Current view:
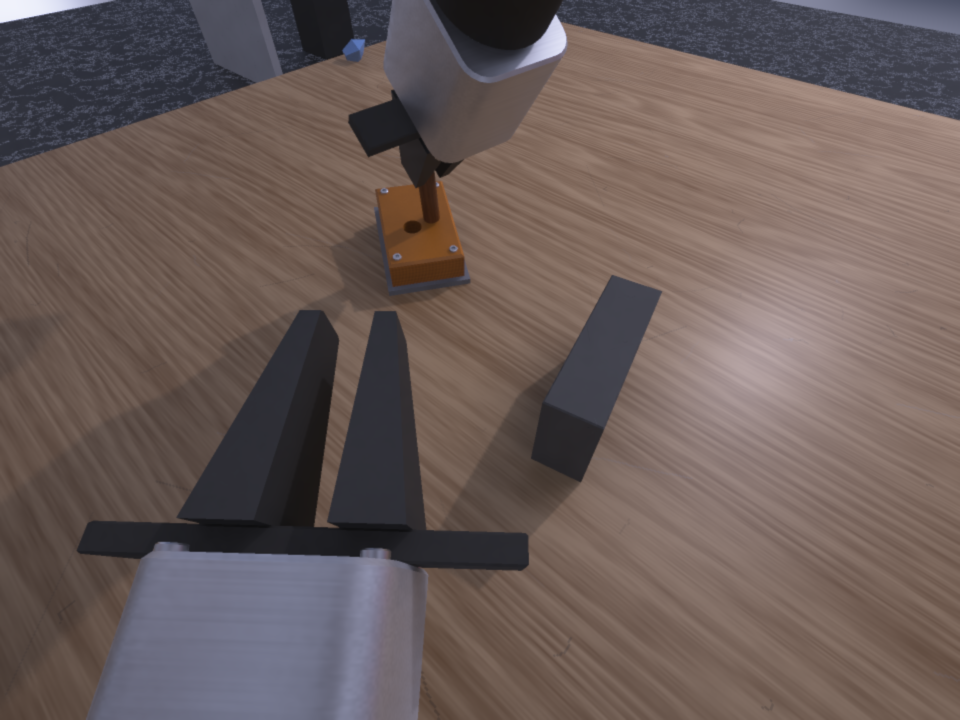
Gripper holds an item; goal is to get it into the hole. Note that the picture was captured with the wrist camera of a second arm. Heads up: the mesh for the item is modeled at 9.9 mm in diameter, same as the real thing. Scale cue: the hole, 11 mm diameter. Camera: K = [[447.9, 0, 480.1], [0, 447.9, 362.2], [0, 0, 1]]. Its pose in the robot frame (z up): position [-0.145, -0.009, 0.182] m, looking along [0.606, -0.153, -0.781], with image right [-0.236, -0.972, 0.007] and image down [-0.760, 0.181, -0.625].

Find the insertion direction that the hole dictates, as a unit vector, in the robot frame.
[0.14, 0.00, -0.99]
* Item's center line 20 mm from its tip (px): (427, 189)

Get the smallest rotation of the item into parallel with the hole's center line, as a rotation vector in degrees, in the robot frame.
[3, 0, 0]

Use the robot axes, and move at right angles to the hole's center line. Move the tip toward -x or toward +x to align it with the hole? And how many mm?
-x, 4 mm

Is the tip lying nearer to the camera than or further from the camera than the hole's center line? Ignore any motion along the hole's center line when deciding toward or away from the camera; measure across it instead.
Further

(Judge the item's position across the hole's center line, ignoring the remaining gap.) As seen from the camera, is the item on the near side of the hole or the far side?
far

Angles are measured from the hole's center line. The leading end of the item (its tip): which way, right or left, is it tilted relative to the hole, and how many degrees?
Right, 3°
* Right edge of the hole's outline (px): (421, 226)
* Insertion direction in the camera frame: [-0.04, 0.51, 0.86]
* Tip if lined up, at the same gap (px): (412, 224)
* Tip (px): (431, 217)
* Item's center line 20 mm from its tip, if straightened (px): (429, 189)

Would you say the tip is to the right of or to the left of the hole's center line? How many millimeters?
Right, 12 mm

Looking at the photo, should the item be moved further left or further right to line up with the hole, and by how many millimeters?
Further left, 12 mm
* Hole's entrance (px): (412, 226)
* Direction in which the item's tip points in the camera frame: [0.01, 0.51, 0.86]
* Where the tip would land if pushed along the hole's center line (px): (431, 219)
